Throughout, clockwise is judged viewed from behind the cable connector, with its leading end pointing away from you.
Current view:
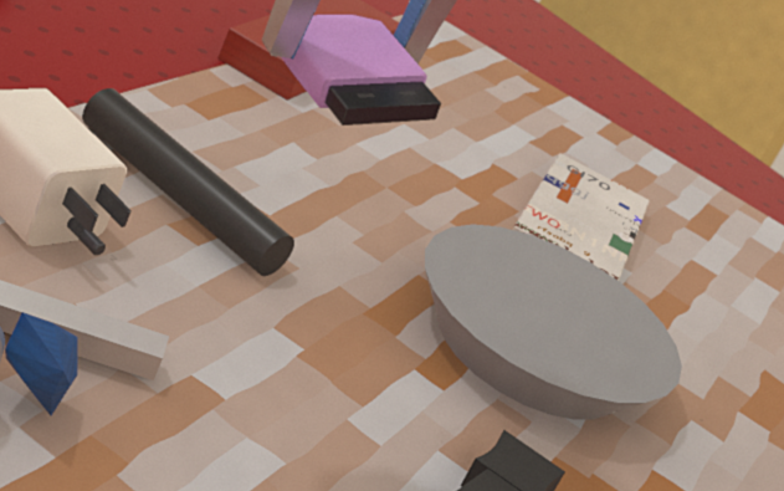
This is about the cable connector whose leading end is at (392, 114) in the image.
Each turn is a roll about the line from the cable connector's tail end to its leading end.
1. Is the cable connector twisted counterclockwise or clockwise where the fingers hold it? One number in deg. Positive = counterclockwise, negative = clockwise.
-10
